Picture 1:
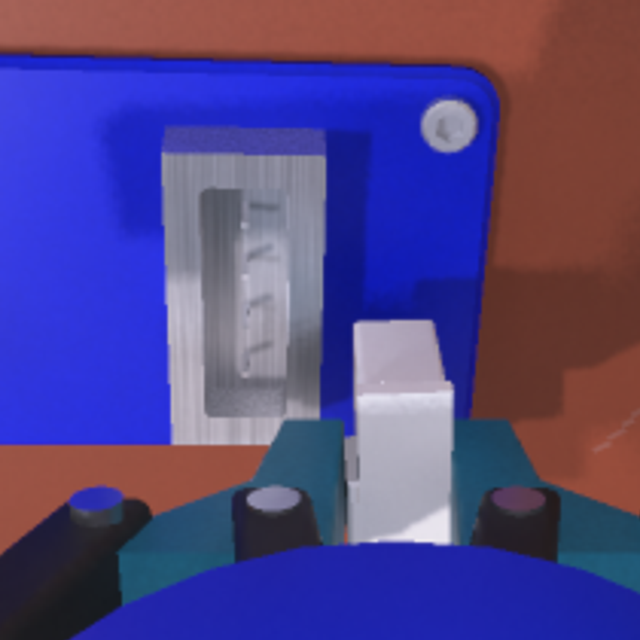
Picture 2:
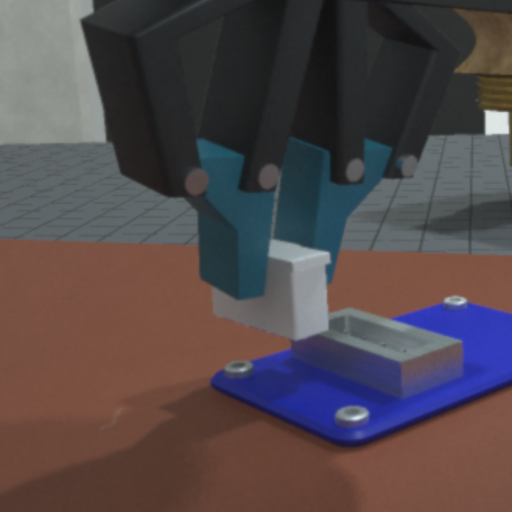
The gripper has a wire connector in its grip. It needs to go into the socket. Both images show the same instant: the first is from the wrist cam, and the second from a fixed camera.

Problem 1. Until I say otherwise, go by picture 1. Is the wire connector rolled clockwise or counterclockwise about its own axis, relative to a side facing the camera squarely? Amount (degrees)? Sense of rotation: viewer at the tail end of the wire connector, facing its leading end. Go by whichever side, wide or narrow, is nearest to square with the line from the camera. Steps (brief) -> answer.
Across its leading end, its midline runs from [354, 428] to [432, 425]
Square to the camera, that would run from [354, 432] to [432, 422]
So it's rolled about 6° clockwise
Answer: Clockwise, 6 degrees
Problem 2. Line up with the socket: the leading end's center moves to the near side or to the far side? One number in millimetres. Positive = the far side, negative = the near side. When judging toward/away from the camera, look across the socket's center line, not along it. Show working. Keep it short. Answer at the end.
Picture 1: leading end at [393, 427], socket at [245, 308]
Picture 2: leading end at [269, 323], socket at [373, 332]
Let g be the gap along the axis, d the offset away from picture 1's camera, and s the offset to the right in picture 1
s ≈ 15.1 mm
In picture 1 it looks 12.2 mm out along the axis: 0.48 g + 0.87 d - 0.09 s = 12.2
In picture 2 it looks 2.9 mm out along the axis: 0.95 g + 0.22 d - 0.21 s = 2.9
Solving: g = 3.2 mm, d = 13.8 mm
Answer: -13.8
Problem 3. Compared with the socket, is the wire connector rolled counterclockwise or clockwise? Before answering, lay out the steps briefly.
Across its leading end, its midline runs from [354, 428] to [432, 425]
Matched to the socket, that would run from [354, 427] to [432, 427]
So it's rolled about 3° counterclockwise
Answer: Counterclockwise
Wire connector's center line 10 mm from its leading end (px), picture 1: [400, 481]
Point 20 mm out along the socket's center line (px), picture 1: [241, 413]
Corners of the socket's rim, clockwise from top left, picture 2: [314, 324], [347, 314], [436, 341], [402, 352]
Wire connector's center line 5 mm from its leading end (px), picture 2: [267, 298]
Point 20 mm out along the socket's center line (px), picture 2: [369, 236]
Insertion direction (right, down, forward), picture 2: [0.02, 0.98, 0.22]
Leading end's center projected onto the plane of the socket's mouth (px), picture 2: [270, 338]
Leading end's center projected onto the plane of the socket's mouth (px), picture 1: [391, 411]
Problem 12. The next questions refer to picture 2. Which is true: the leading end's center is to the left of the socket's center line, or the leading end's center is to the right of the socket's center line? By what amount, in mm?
Left, 20.5 mm
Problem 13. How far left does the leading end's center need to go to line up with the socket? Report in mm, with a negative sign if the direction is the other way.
-20.5
